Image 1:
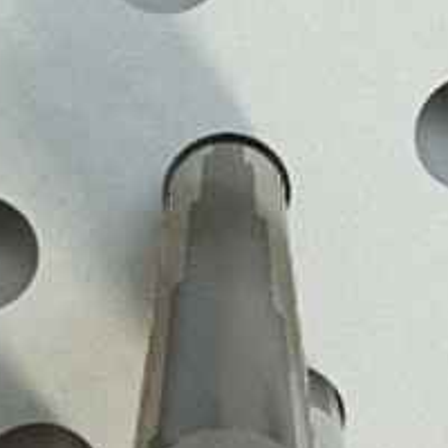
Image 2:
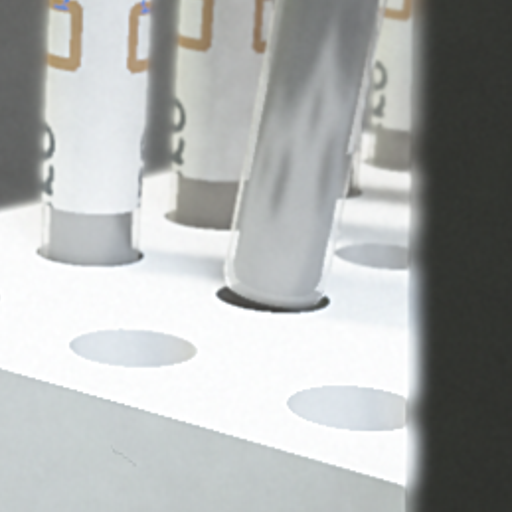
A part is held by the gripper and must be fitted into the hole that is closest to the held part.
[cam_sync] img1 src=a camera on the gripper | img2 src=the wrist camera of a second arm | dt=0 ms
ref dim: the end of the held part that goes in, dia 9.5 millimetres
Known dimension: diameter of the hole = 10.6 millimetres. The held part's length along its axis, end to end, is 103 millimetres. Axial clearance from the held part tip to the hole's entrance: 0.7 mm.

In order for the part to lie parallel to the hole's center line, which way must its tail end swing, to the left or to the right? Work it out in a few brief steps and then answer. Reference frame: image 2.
Tip at [273, 290]
20 mm back along its center line: [315, 77]
If it were straight, that would be at [288, 71]
The difference has a component of 27.3 px to the right
At about 11.41 px/mm, that's 27.3 / 11.41 = 2.4 mm
Its tail end leans asin(2.4 / 20) = 7° that way, so its tip points to the left
Answer: left
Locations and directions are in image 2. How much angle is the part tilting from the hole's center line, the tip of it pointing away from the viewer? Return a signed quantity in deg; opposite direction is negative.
3
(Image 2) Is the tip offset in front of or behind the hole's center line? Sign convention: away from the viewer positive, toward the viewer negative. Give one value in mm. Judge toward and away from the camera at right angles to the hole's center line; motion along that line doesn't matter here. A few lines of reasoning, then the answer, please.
Image 2: tip at [273, 290], hole at [272, 297]
Image 1: tip at [226, 197], hole at [226, 193]
Let g be the gap along the axis, d the offset away from image 2's camera, and s the offset to the right in image 2
s ≈ 0.0 mm
In image 2 it looks 0.7 mm out along the axis: 0.96 g + 0.27 d = 0.7
In image 1 it looks 0.0 mm across the axis (right is positive): -0.77 d - 0.64 s = 0.0
Solving: g = 0.7 mm, d = 0.0 mm
Answer: 0.0
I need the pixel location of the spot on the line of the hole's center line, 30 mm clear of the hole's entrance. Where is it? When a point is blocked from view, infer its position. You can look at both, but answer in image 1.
[247, 397]
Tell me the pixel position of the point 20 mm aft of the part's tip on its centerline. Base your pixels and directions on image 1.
[226, 286]
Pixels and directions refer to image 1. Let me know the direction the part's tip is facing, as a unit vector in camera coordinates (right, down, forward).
[-0.01, -0.07, 1.00]
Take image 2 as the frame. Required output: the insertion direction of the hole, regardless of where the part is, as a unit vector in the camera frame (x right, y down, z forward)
[-0.06, 0.96, 0.27]
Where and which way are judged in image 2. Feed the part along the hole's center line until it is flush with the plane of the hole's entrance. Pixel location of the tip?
[272, 297]
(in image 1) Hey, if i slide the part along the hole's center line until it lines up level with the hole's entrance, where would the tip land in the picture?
[226, 193]
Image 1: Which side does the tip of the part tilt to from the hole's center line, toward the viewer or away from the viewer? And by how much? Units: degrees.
7 deg away
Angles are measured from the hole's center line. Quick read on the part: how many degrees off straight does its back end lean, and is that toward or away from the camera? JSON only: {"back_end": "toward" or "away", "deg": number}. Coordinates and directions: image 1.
{"back_end": "toward", "deg": 7}
